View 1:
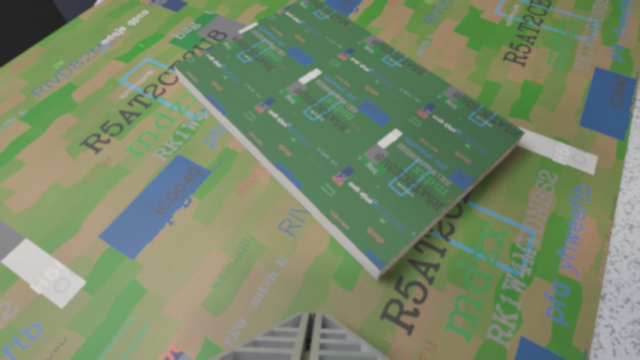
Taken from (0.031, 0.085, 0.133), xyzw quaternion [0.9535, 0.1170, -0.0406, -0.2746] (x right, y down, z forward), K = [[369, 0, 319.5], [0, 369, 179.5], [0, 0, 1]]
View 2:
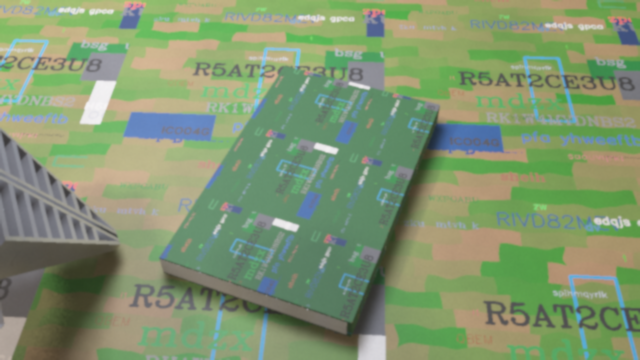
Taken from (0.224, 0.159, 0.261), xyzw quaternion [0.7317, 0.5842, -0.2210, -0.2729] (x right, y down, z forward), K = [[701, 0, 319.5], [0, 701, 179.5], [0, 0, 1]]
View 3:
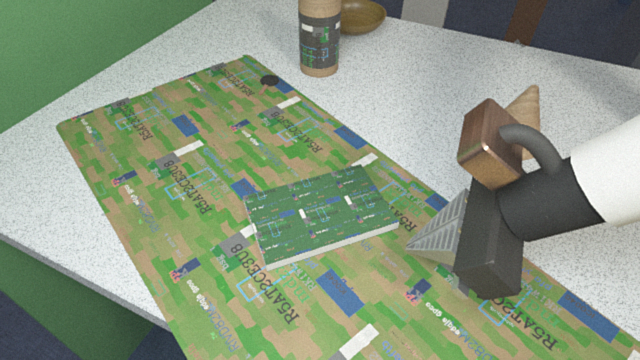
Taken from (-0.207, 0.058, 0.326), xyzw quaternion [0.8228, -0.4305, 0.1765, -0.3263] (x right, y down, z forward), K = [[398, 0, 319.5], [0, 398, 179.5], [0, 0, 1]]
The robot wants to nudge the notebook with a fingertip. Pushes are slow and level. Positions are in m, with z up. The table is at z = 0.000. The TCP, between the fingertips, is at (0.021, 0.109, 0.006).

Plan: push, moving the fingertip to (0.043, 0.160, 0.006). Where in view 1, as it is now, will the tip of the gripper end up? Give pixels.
(401, 200)

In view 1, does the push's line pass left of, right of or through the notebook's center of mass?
Right of it

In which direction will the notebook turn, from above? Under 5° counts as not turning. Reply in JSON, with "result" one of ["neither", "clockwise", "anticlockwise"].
{"result": "anticlockwise"}
